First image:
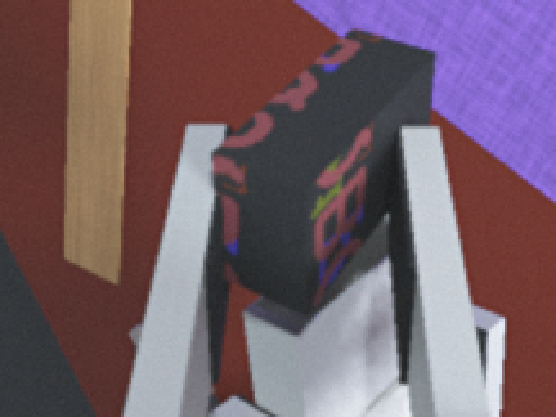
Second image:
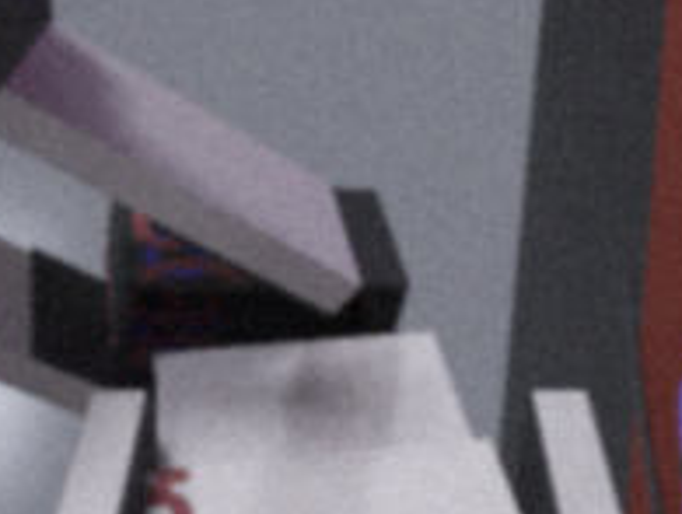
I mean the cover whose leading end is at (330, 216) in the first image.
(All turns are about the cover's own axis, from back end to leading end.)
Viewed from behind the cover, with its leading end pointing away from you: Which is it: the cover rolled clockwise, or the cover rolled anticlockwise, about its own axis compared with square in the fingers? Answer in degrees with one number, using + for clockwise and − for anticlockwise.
30

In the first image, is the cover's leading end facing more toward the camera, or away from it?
Away
